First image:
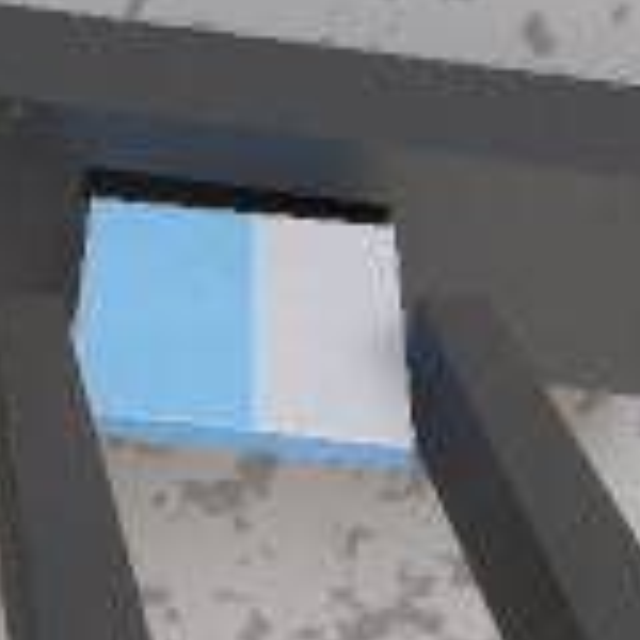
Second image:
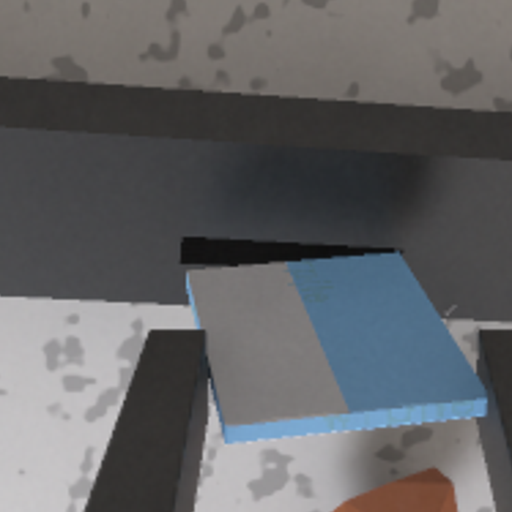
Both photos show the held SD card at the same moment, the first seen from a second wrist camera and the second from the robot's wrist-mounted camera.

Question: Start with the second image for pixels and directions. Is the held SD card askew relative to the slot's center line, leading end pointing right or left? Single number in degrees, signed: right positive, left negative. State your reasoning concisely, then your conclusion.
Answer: Leading end at [293, 269]
30 mm back along its center line: [354, 409]
If it were straight, that would be at [316, 411]
The difference has a component of 39.0 px right
At about 11.16 px/mm, that's 39.0 / 11.16 = 3.5 mm
Its tail end leans asin(3.5 / 30) = 7° that way, so its leading end points left
Final answer: -7
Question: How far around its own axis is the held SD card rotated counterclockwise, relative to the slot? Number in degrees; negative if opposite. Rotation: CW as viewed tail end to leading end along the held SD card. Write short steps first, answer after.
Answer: Across its leading end, its midline runs from [186, 278] to [398, 260]
Matched to the slot, that would run from [186, 268] to [397, 269]
So it's rolled about 6° counterclockwise
Final answer: 6
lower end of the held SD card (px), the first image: [239, 222]
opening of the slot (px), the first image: [234, 203]
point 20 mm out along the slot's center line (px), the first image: [263, 330]
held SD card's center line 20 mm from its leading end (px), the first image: [237, 350]
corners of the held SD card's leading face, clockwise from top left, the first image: [91, 197], [393, 226], [389, 248], [89, 219]
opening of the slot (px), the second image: [292, 256]
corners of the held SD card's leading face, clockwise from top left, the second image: [185, 269], [398, 251], [398, 268], [186, 287]
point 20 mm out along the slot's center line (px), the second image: [305, 340]
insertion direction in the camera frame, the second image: [-0.08, -0.32, 0.94]
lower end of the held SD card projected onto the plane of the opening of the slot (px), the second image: [292, 256]
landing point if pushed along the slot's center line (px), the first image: [234, 203]
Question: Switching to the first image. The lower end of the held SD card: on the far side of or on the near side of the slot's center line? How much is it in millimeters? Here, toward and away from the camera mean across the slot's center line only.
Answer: 0.0 mm
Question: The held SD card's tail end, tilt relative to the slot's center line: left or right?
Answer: left
